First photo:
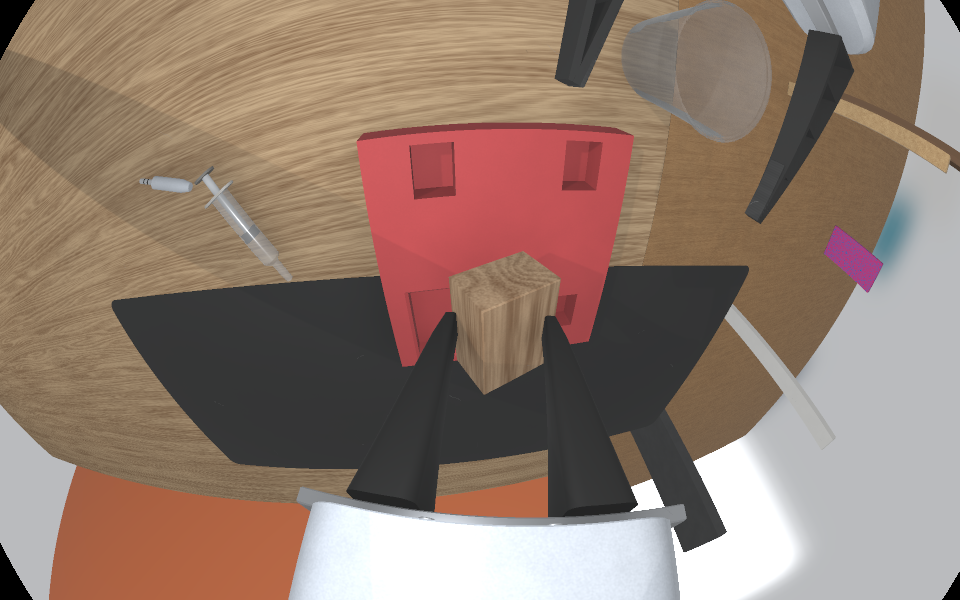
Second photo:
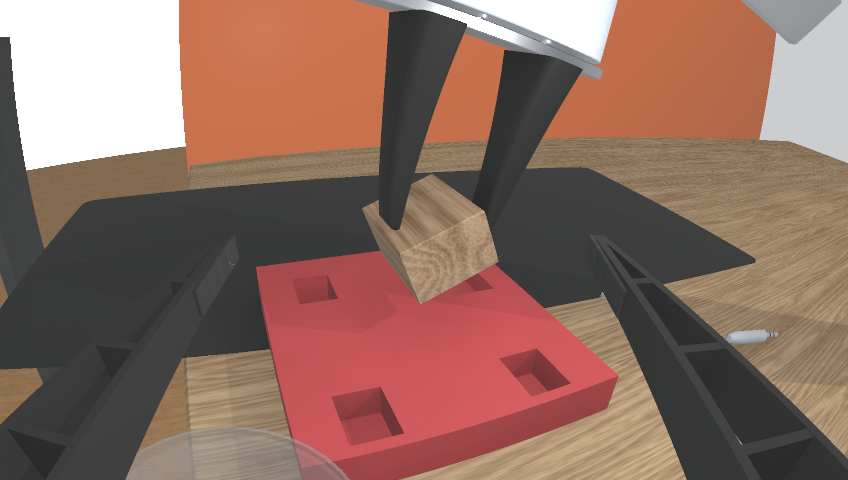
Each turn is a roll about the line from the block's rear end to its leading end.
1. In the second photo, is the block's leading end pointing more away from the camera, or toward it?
Away
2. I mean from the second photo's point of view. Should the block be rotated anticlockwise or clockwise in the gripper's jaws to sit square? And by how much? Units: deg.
Clockwise, 1°
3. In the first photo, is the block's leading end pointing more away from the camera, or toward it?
Away
